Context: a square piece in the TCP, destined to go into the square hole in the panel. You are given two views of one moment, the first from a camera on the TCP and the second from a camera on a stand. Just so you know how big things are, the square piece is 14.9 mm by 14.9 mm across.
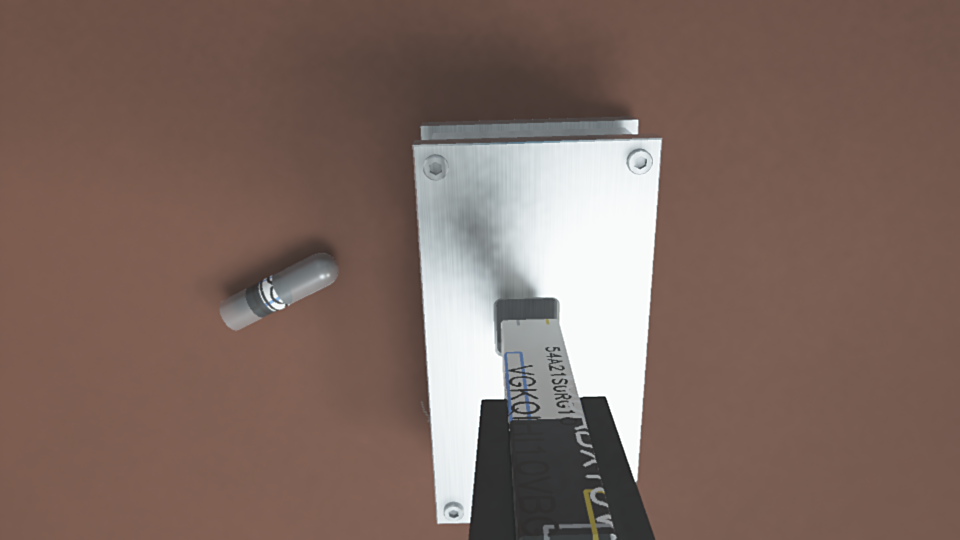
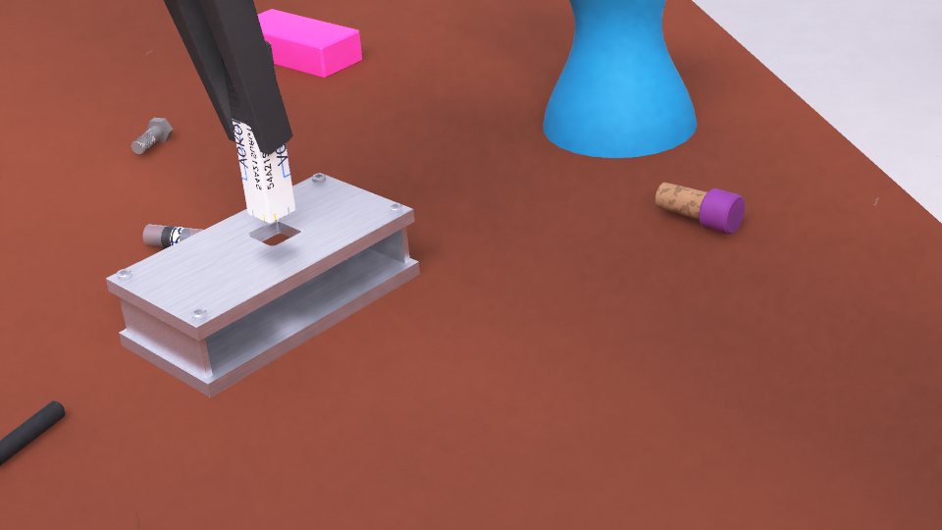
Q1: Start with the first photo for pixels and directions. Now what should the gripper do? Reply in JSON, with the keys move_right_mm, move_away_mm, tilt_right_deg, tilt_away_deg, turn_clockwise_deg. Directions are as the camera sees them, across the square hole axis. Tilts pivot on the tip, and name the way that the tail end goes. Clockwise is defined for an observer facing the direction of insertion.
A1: {"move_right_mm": -0.2, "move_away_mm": -0.1, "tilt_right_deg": 0, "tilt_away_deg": 0, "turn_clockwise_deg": 0}
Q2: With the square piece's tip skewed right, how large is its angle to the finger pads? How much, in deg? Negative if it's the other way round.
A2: 0
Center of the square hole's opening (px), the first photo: (526, 327)
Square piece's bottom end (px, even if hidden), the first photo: (530, 343)
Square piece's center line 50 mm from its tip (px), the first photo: (549, 467)
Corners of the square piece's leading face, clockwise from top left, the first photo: (504, 322), (555, 320), (554, 365), (505, 366)
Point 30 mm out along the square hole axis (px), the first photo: (536, 385)
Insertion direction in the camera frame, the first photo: [-0.01, -0.37, 0.93]
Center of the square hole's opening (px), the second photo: (275, 232)
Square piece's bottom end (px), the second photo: (272, 213)
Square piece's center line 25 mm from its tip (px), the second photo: (263, 160)
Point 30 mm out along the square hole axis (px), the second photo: (265, 169)
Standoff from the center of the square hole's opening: 9.3 mm
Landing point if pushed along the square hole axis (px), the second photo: (275, 232)
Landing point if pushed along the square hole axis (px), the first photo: (527, 327)
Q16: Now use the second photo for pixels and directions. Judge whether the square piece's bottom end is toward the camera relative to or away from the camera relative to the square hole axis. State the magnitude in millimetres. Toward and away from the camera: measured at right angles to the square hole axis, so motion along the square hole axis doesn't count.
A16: Toward, 0.2 mm
